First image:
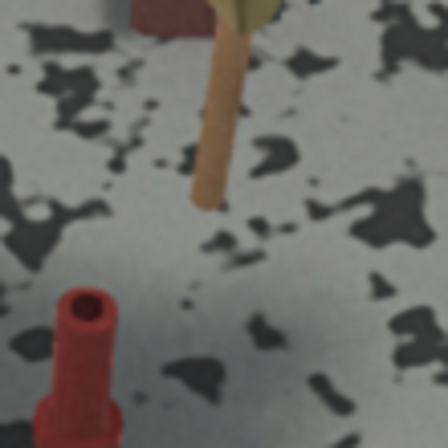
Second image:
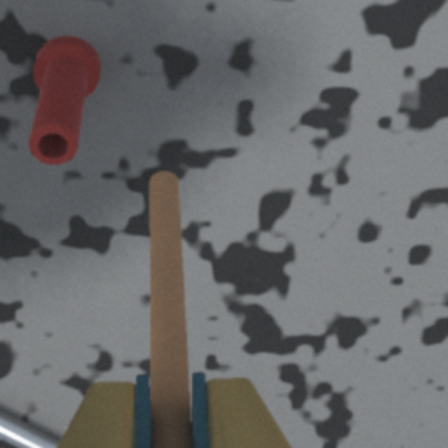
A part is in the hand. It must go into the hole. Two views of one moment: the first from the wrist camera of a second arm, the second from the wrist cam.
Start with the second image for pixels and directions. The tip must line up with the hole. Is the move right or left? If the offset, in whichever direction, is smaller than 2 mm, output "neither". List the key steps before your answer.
Tip at (164, 181), hole at (52, 146)
Gap along the axis ≈ 9.0 mm
Pushed straight in, it lands at (163, 144)
Its miss has a component of 110.0 px right
Scale that way ≈ 6.76 px/mm
Offset = 110.0 / 6.76 = 16.3 mm
Final answer: left
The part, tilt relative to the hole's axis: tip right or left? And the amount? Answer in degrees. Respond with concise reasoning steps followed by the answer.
Tip at (164, 181)
30 mm back along its center line: (169, 359)
If it were straight, that would be at (167, 354)
The difference has a component of 2.6 px right
At about 9.37 px/mm, that's 2.6 / 9.37 = 0.3 mm
Its back end leans asin(0.3 / 30) = 1° that way, so its tip points left
Final answer: left, 1°
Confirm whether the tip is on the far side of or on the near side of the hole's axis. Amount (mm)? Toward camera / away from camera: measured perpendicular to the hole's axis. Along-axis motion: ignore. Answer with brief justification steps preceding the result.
The second image: tip at (164, 181), hole at (52, 146)
The first image: tip at (206, 200), hole at (87, 307)
Let g be the gap along the axis, d the offset away from the second image's camera, and s the offset to the right in the second image
s ≈ 16.3 mm
In the second image it looks 2.2 mm out along the axis: 0.57 g + 0.81 d - 0.09 s = 2.2
In the first image it looks 13.5 mm out along the axis: 0.66 g - 0.64 d + 0.39 s = 13.5
Solving: g = 9.0 mm, d = -1.8 mm
Final answer: near side, 1.8 mm
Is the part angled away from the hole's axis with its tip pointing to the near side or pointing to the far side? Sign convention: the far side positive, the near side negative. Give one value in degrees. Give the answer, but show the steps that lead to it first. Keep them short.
If it were straight, the part would be seen about 37° from end-on
It's seen about 38° from end-on
Its back end leans 38 - 37 = 1° to the far side, so its tip points to the near side
Final answer: -1
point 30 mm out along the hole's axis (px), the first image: (101, 123)
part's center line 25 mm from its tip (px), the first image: (233, 42)
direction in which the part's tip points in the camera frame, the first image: [0.03, 0.60, 0.80]
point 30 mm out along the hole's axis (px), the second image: (24, 295)
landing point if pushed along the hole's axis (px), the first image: (199, 252)
